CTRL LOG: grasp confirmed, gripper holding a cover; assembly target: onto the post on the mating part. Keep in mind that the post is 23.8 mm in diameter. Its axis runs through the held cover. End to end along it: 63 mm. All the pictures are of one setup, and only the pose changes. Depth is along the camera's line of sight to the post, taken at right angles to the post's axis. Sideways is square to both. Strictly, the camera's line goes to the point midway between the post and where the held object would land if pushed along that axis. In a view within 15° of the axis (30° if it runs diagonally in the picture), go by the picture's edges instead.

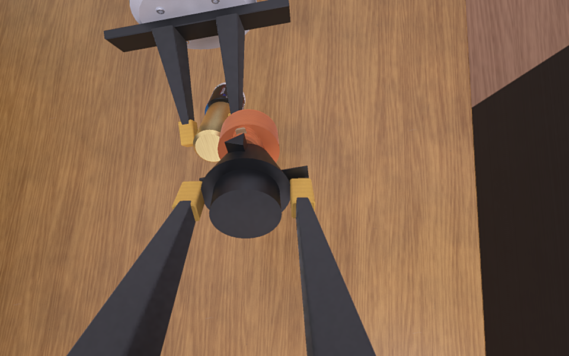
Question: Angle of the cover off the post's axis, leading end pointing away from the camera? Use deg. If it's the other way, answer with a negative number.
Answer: -1.2

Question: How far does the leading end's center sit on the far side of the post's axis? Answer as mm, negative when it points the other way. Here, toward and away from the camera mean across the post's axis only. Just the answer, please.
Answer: -19

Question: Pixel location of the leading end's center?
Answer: [249, 135]

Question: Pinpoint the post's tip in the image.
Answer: [211, 148]

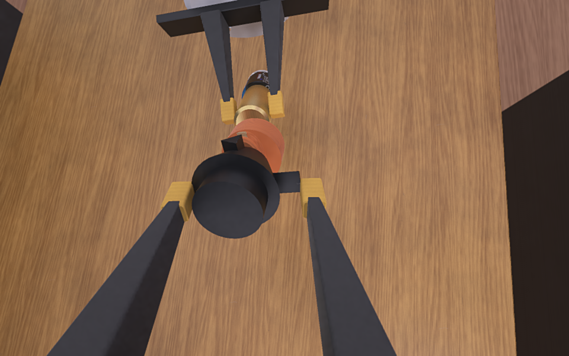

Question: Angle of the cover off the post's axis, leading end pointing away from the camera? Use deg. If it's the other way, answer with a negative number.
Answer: +1.6

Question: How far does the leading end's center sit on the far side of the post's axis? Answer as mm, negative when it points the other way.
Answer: +1

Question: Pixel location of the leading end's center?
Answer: [257, 144]

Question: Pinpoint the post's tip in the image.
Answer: [251, 123]

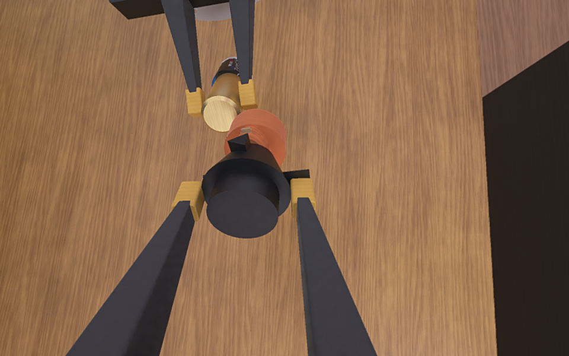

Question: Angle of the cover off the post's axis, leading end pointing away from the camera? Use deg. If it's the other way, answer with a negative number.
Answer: -3.2

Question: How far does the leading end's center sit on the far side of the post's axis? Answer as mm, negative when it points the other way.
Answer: 0

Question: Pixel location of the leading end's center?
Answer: [258, 135]

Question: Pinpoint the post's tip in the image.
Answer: [220, 116]

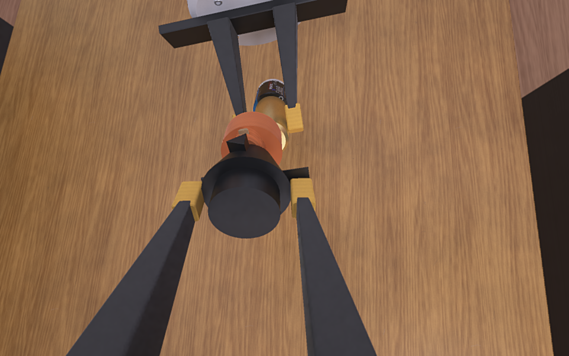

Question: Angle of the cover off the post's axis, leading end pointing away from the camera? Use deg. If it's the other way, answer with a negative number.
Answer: -2.1

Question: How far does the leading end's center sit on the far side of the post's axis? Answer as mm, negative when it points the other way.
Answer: -1

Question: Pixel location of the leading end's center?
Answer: [253, 137]

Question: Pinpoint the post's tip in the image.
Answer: [268, 141]

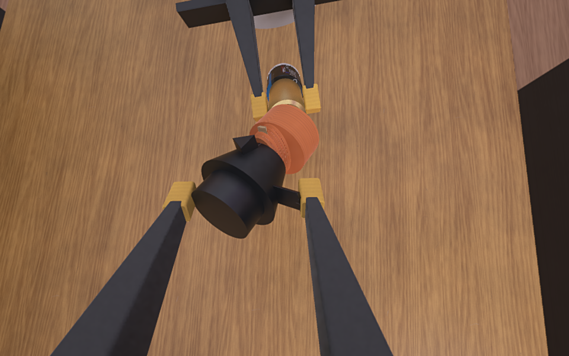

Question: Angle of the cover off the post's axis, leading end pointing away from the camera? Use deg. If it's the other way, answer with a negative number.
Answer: -9.7

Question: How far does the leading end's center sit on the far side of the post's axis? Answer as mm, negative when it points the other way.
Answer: -1

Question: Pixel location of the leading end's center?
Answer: [292, 131]

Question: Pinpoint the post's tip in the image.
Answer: [287, 120]

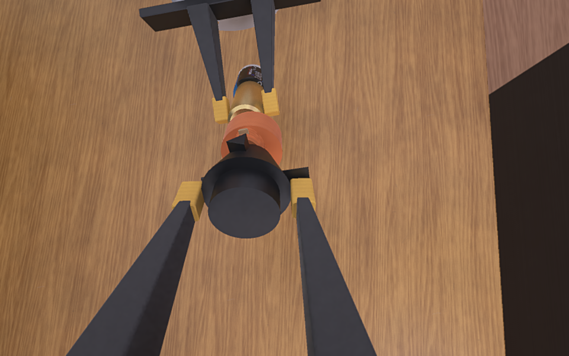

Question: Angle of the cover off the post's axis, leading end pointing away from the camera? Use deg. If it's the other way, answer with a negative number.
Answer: 0.0

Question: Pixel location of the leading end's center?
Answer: [253, 137]

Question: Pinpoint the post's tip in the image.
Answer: [246, 123]

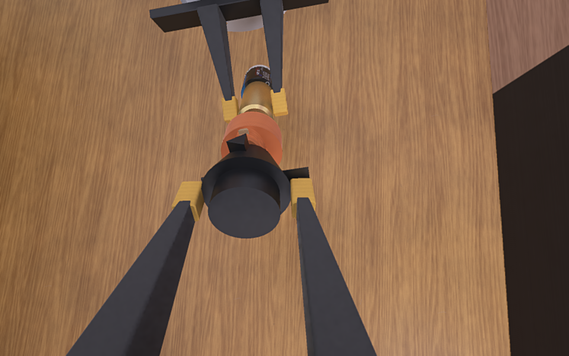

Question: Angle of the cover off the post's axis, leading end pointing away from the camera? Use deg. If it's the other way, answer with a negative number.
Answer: 0.0

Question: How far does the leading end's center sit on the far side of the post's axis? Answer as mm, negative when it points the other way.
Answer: 0

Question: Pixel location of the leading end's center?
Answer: [253, 137]

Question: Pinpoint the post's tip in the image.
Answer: [255, 123]

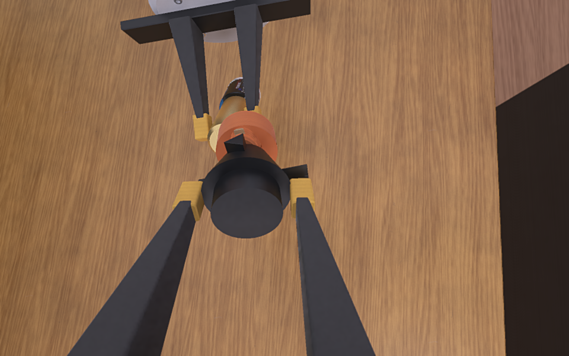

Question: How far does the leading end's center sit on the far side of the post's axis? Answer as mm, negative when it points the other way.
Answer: -10

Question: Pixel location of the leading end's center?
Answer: [247, 136]

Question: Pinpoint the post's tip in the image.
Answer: [226, 143]
